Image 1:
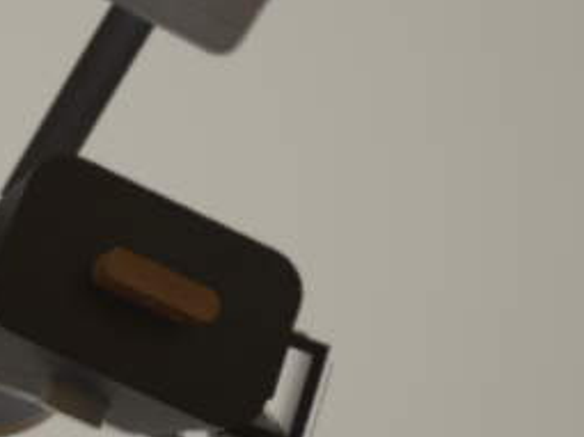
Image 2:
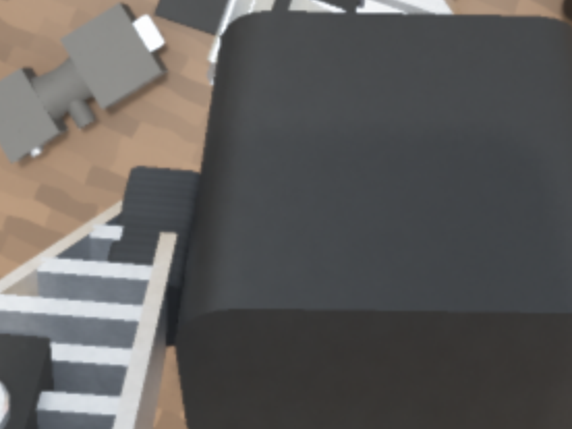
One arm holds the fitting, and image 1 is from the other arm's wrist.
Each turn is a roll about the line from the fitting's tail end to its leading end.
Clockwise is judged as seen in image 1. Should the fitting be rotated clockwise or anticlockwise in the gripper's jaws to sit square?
anticlockwise

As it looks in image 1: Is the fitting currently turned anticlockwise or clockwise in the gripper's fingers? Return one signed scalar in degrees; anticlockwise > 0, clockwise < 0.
-5

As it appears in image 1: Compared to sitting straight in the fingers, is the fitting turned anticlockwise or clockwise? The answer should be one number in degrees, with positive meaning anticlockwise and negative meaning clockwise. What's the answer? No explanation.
-5

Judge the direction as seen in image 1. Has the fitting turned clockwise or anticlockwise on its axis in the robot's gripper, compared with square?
clockwise

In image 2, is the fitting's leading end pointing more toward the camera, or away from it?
away
